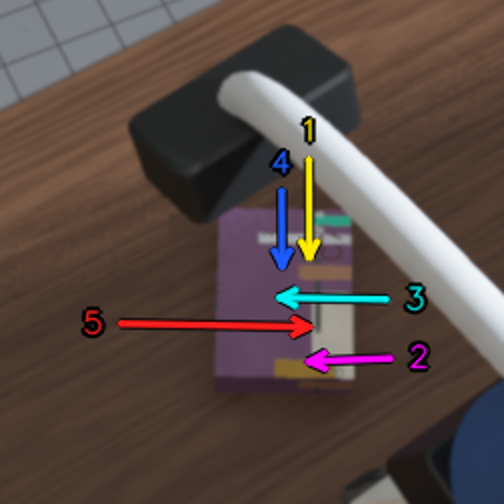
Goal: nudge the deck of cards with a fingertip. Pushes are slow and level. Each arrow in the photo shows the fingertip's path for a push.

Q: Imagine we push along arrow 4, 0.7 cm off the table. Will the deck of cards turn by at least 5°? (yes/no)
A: no
